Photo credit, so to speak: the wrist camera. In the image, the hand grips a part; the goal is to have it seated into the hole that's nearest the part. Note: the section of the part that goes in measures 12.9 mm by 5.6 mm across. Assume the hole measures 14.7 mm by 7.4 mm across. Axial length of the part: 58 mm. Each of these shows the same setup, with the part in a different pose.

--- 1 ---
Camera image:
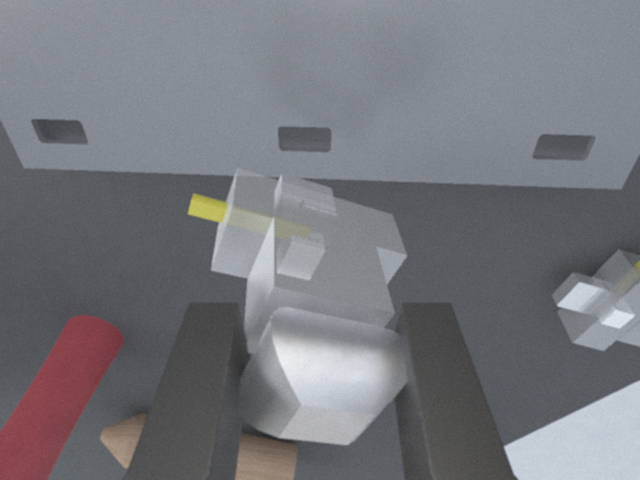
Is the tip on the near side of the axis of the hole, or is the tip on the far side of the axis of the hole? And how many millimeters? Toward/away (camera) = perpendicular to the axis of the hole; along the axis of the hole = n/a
Far side, 2 mm
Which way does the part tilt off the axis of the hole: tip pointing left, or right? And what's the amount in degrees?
Left, 8°
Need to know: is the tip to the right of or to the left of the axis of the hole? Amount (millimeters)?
Right, 2 mm
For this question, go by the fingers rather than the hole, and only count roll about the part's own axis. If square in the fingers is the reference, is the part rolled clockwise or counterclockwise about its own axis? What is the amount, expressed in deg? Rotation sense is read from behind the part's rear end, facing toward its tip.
Clockwise, 22°
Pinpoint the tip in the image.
(303, 189)
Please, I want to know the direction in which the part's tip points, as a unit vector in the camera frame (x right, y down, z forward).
[-0.08, -0.64, 0.76]
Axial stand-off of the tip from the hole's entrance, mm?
22 mm

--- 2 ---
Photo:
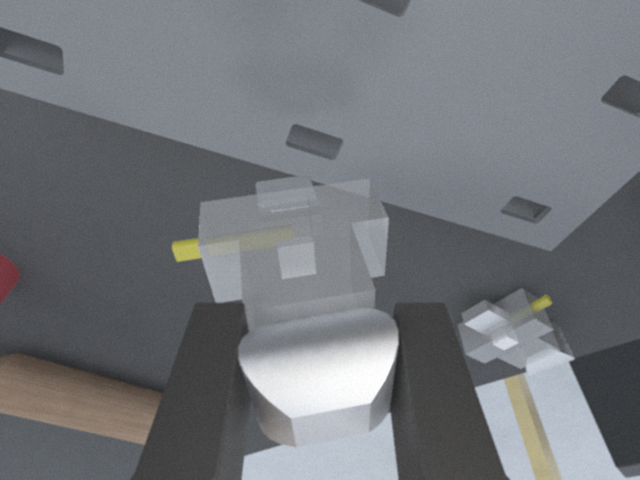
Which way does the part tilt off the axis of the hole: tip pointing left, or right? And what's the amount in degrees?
Left, 10°
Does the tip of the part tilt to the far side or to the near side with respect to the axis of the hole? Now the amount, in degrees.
Far side, 5°
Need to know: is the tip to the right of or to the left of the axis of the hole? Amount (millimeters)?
Left, 7 mm
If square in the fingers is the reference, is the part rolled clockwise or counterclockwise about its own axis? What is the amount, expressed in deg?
Counterclockwise, 3°
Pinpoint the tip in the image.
(283, 187)
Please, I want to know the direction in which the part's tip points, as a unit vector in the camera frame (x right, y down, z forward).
[-0.18, -0.65, 0.74]
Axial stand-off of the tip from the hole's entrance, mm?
19 mm

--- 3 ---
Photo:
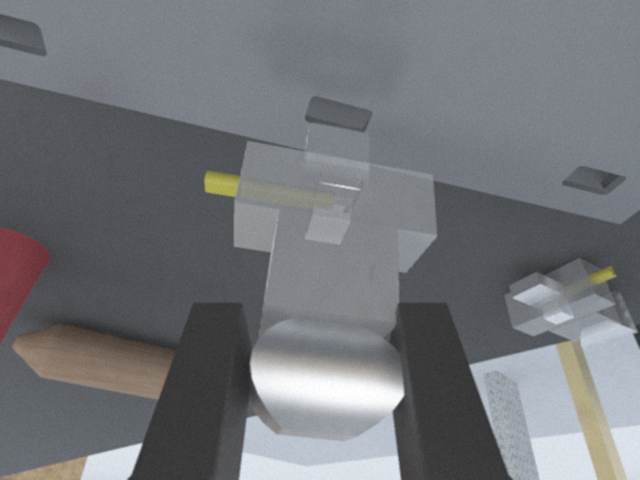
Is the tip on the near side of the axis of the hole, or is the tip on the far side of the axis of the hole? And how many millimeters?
Near side, 2 mm
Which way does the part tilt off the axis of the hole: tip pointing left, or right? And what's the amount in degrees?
Right, 2°
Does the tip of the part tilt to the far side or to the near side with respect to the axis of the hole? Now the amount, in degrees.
Near side, 7°
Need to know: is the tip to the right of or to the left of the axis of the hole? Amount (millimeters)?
0 mm
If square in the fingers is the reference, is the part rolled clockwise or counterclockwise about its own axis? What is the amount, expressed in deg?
Clockwise, 10°
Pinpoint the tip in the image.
(337, 136)
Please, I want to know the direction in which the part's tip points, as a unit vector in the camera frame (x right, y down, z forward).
[0.08, -0.86, 0.50]
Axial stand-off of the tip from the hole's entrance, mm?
9 mm

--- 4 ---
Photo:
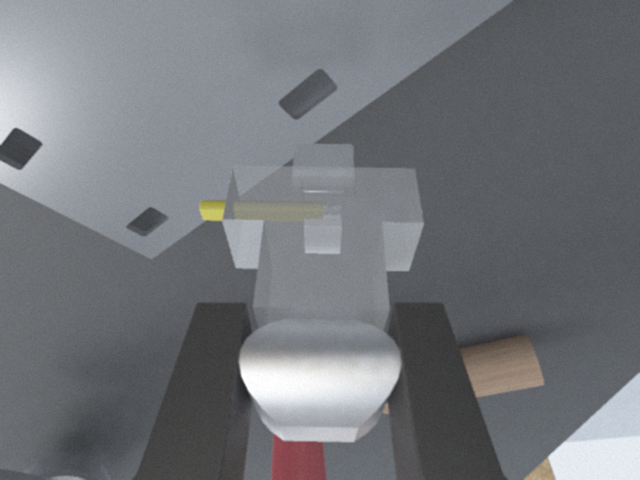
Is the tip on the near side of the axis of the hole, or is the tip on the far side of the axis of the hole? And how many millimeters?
Far side, 2 mm
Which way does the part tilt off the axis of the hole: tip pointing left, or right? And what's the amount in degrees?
Right, 4°
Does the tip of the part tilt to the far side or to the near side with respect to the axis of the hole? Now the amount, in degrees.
Near side, 3°
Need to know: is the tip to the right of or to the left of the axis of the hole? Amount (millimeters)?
Right, 3 mm
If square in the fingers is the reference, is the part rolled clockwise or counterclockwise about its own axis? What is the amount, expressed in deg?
0°
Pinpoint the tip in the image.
(324, 153)
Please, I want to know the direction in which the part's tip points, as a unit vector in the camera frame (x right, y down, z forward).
[0.02, -0.80, 0.59]
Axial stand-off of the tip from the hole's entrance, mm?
21 mm

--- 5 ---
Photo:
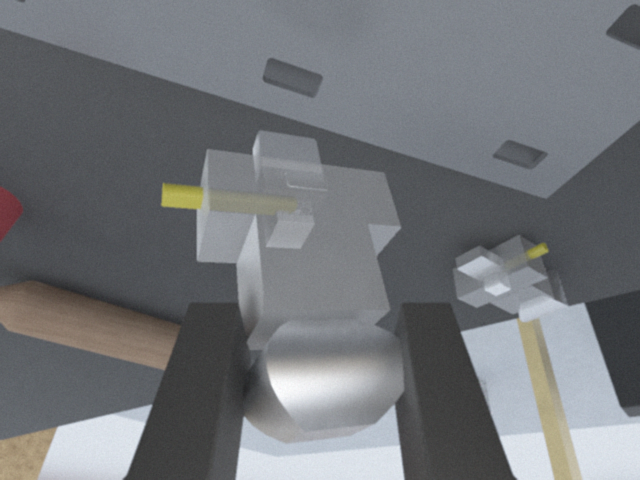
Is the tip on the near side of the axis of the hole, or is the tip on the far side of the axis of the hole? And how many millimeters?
Near side, 2 mm
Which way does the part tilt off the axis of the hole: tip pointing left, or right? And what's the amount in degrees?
Left, 13°
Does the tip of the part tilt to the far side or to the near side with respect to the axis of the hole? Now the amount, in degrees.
Near side, 2°
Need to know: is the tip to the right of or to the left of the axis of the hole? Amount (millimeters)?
0 mm
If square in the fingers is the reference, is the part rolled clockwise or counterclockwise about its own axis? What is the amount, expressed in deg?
Clockwise, 20°
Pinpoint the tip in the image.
(284, 143)
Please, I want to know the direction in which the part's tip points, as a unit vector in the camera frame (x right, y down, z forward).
[-0.16, -0.84, 0.53]
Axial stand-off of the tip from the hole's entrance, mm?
27 mm

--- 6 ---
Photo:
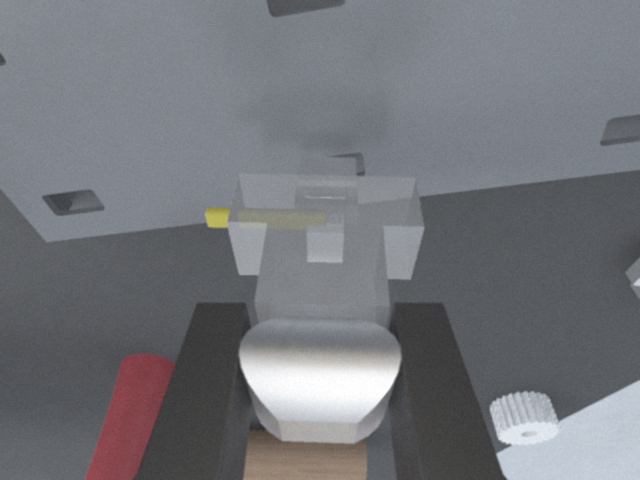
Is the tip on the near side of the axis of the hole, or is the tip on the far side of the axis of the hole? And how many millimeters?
Near side, 5 mm
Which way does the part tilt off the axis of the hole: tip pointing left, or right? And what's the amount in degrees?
Right, 2°
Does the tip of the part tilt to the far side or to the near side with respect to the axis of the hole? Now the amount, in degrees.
Near side, 4°
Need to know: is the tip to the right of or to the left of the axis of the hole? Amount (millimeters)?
Left, 2 mm
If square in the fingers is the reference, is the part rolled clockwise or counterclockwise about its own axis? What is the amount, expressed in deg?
0°
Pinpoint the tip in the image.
(327, 166)
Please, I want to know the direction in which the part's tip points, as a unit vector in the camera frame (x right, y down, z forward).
[0.04, -0.75, 0.66]
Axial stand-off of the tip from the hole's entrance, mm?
6 mm
